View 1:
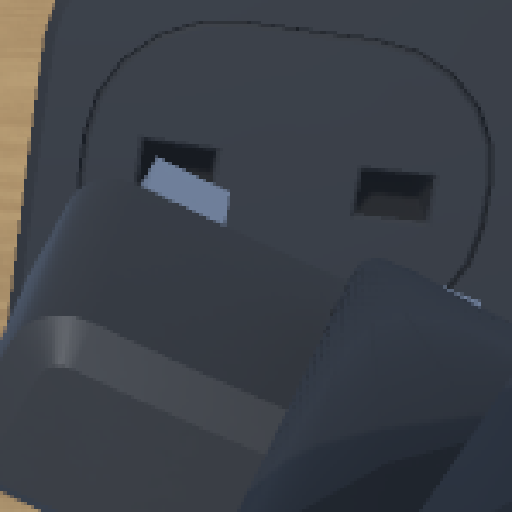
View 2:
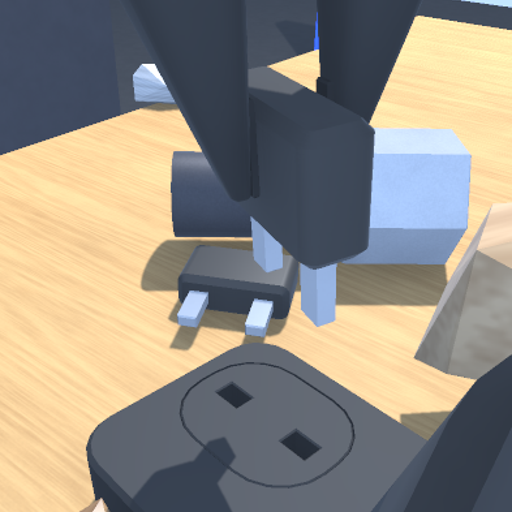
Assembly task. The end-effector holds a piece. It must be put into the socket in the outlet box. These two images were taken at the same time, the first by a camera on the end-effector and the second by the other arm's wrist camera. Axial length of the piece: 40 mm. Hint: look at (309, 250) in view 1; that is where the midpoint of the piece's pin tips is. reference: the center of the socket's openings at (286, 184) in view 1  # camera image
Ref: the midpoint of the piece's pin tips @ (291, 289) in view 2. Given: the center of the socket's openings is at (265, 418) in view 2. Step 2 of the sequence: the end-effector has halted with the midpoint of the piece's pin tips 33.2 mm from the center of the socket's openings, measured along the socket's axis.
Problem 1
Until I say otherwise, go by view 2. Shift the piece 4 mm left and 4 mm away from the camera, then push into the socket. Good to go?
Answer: Not yet. That move goes the wrong way. Swing the piece's back end 5 degrees right, pivoting on its leading end. Twist it 19 degrees counterclockwise, as seen from its back end. Move the piece 4 mm left and 4 mm towards the camera. Then push it straight in.
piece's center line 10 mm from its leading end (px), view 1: (307, 308)
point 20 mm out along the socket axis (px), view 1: (292, 257)
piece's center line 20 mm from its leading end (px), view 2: (288, 201)
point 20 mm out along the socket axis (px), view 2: (268, 351)
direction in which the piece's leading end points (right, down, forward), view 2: [0.07, 0.78, 0.62]
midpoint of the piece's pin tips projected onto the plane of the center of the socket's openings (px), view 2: (283, 406)
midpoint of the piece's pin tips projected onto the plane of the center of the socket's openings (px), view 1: (294, 130)
